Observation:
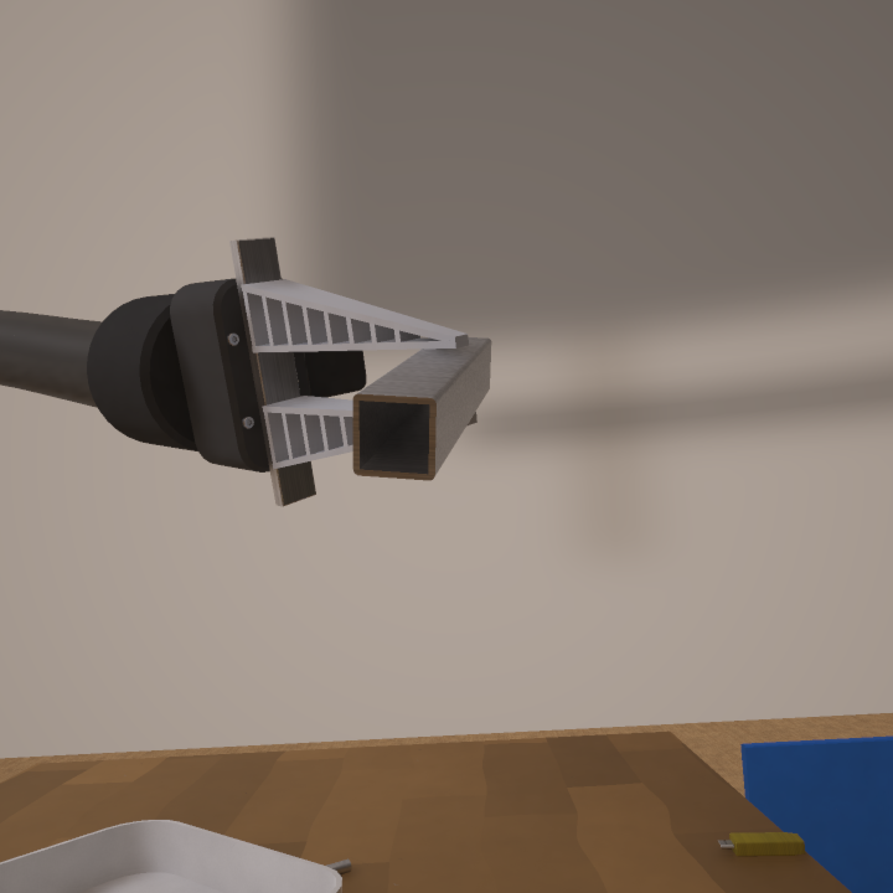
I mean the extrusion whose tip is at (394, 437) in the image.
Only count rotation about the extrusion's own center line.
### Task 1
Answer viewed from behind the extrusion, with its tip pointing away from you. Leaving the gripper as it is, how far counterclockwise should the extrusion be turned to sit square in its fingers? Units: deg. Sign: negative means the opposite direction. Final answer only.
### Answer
-8

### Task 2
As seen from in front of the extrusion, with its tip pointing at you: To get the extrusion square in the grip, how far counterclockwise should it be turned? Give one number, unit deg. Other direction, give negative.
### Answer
8

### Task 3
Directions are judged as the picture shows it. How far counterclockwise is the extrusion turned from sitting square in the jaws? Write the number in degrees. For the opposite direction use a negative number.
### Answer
-8
